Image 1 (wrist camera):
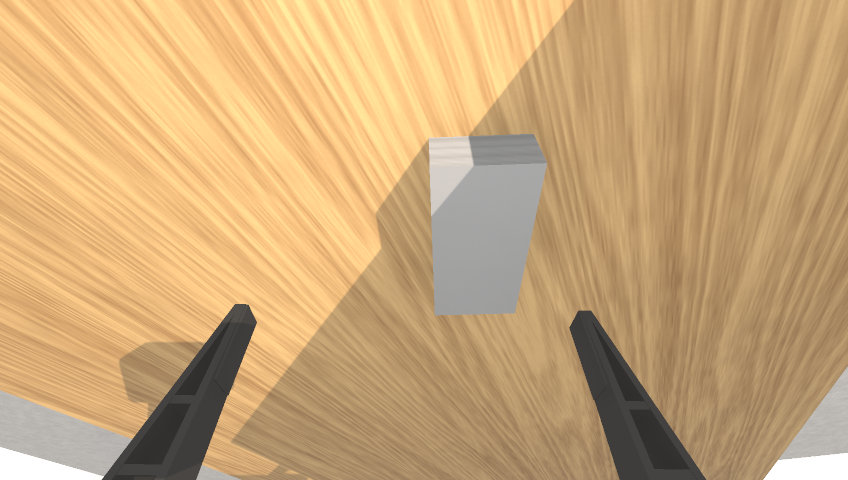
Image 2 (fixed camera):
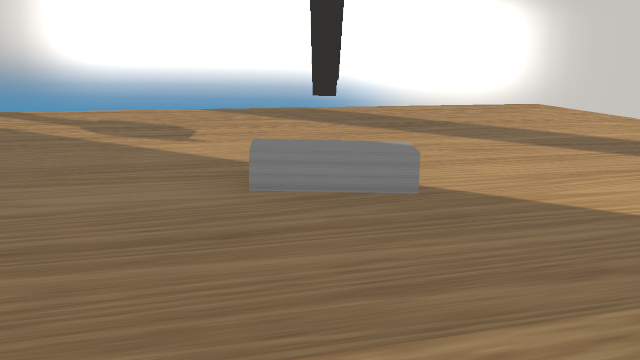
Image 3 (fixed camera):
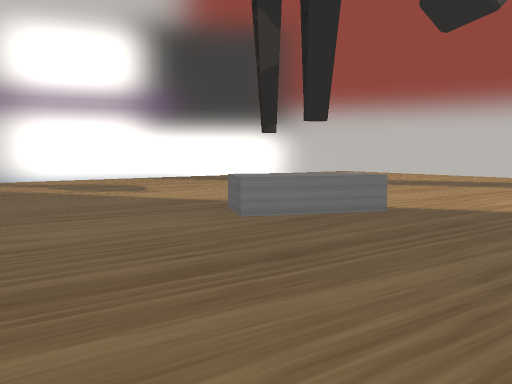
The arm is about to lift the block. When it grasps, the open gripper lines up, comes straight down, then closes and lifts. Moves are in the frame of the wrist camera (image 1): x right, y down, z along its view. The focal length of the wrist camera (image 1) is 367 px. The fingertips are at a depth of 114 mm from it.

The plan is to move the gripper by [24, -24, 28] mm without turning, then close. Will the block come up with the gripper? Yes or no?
Yes

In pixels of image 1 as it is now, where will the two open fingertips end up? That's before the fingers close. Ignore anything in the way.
[350, 237] and [607, 242]

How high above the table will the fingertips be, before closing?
5 mm

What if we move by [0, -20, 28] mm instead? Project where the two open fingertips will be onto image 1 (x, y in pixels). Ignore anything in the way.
[286, 247] and [544, 253]

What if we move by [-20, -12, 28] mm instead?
[235, 268] and [492, 273]

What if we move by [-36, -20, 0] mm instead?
[135, 249] and [457, 256]

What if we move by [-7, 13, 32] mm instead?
[274, 330] and [523, 334]
